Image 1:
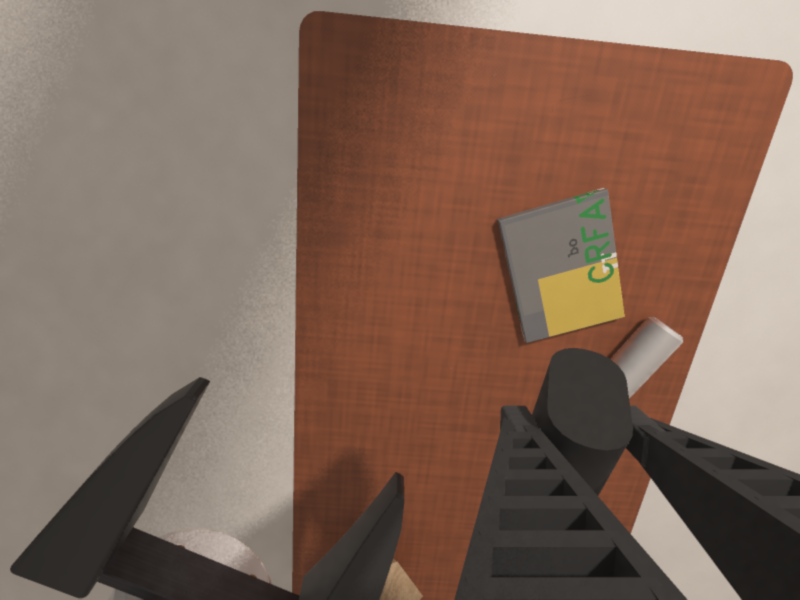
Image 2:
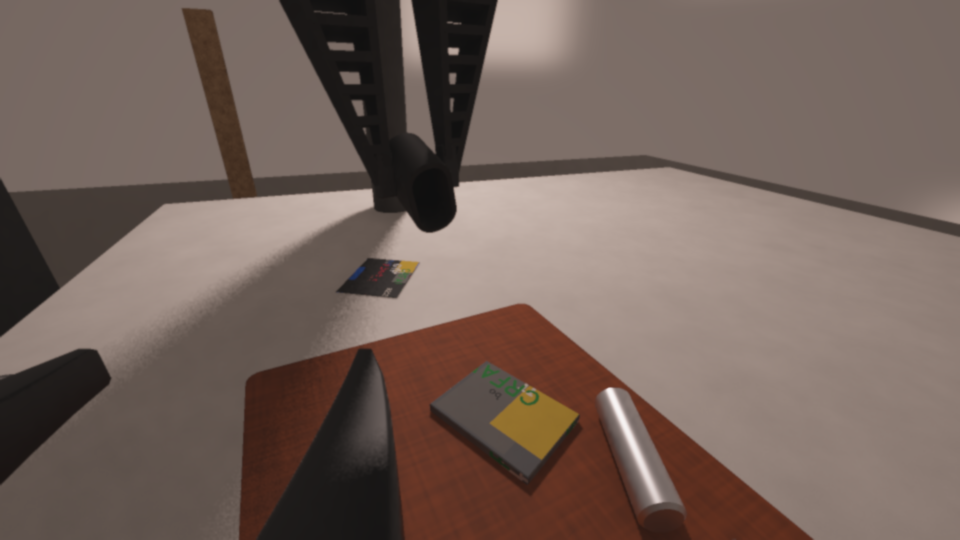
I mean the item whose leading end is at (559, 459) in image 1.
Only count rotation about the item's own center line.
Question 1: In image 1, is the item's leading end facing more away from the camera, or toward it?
away
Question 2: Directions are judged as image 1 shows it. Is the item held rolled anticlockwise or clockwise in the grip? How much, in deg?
clockwise, 17 deg
